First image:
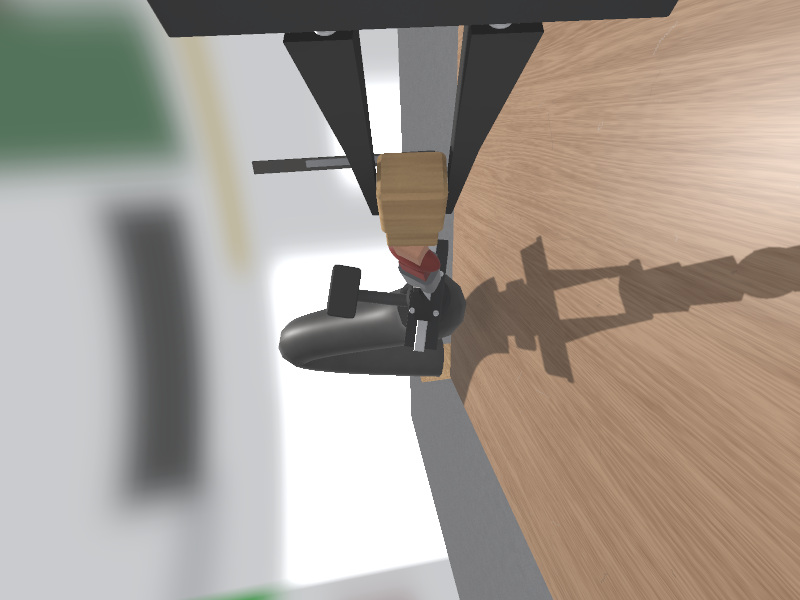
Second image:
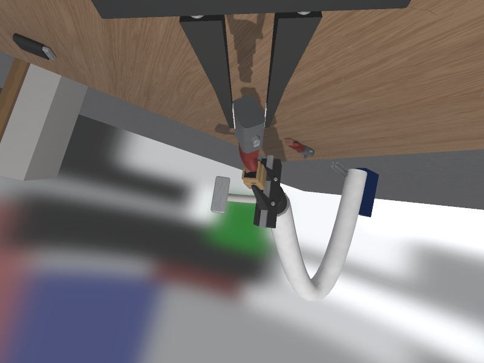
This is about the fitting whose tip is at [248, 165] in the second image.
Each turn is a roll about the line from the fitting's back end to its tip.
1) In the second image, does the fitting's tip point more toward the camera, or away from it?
Away

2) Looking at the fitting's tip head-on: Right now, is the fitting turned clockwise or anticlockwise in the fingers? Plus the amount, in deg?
Clockwise, 21 deg
